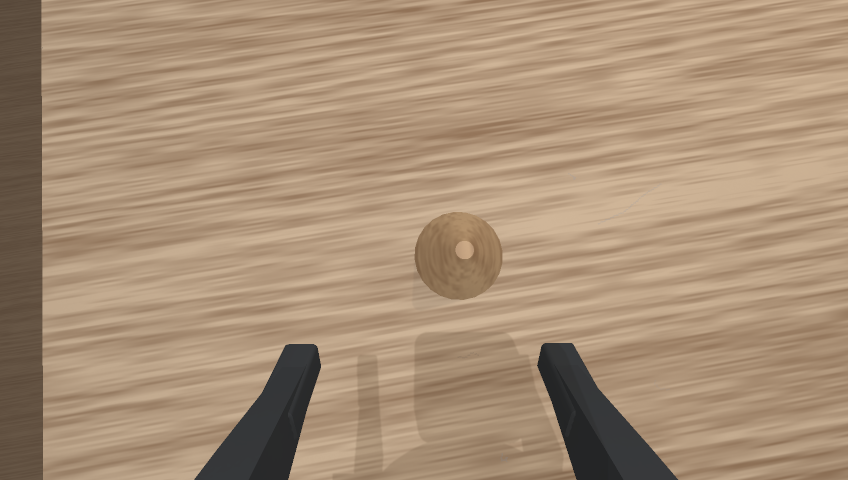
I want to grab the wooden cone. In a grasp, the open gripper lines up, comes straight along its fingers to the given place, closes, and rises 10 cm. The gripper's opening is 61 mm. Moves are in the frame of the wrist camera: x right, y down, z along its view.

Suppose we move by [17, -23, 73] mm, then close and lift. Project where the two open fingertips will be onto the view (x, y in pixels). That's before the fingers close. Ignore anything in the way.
[399, 259] and [521, 259]

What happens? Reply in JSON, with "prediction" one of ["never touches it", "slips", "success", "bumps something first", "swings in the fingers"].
{"prediction": "slips"}
